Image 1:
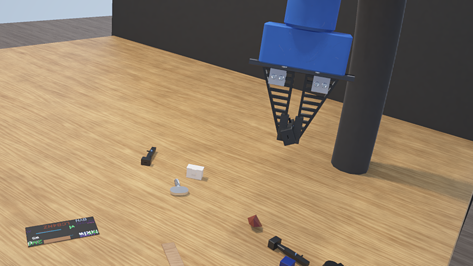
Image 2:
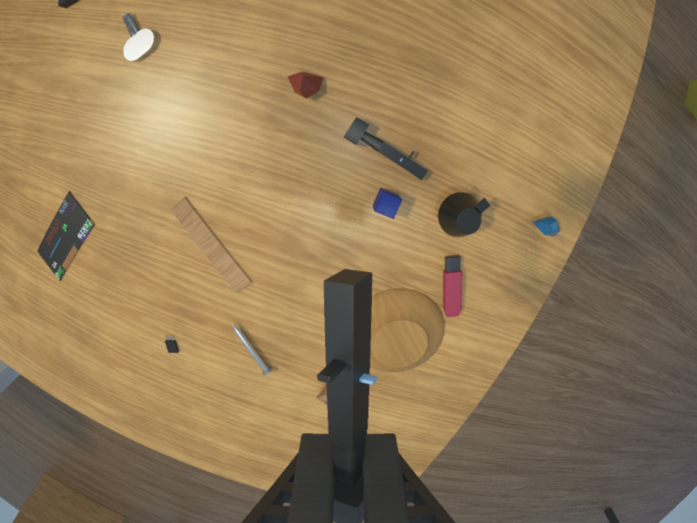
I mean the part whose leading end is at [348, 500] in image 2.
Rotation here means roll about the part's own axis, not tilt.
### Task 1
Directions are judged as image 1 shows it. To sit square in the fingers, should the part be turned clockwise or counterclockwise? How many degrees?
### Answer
26° clockwise
